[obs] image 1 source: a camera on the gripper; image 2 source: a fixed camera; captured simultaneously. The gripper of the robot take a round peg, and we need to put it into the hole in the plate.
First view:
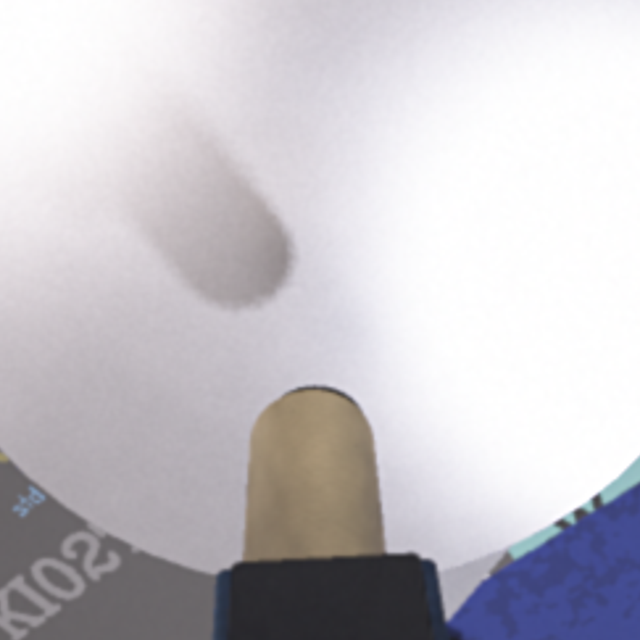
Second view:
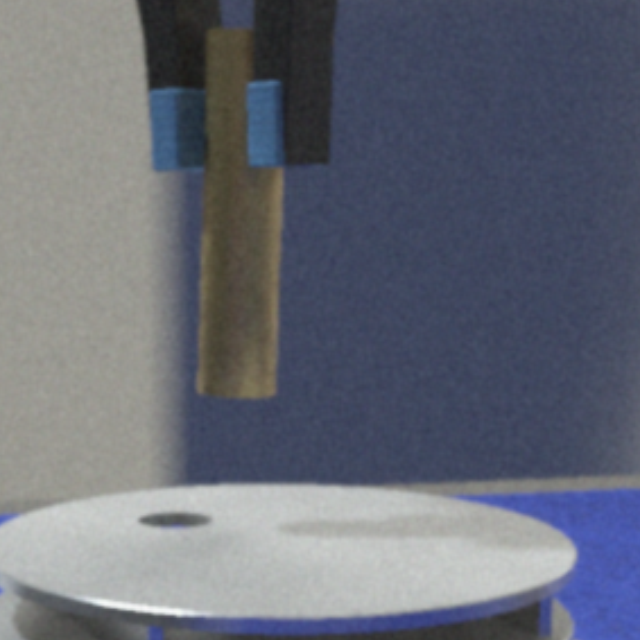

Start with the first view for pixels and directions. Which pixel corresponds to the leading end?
(312, 446)
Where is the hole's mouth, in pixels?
(315, 431)
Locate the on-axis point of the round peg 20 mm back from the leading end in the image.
(314, 527)
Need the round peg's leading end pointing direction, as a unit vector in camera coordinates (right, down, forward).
[-0.03, -0.62, 0.79]
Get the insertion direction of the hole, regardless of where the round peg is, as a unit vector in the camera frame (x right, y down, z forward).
[-0.04, -0.64, 0.77]
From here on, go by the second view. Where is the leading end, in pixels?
(236, 392)
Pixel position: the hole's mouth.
(175, 519)
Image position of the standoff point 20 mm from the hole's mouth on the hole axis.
(175, 436)
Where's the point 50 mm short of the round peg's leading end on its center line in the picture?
(243, 168)
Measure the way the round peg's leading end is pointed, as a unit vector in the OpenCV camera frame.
[-0.02, 0.98, 0.21]
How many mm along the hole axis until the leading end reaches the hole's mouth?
31.7 mm
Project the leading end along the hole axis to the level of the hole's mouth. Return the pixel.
(236, 528)
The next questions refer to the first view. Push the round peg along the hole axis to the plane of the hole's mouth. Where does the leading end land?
(307, 340)
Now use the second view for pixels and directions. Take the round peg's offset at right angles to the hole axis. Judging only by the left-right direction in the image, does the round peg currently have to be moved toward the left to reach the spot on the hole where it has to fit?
Yes
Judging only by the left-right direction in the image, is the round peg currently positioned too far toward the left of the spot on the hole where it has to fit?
No
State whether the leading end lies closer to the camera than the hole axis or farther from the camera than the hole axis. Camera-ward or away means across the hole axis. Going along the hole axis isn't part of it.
Closer
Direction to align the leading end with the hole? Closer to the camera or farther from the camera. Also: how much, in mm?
Farther, 9.6 mm
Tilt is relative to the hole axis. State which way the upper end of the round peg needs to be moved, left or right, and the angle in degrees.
Left, 2 degrees
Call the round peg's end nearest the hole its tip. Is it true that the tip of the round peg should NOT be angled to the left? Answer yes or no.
yes
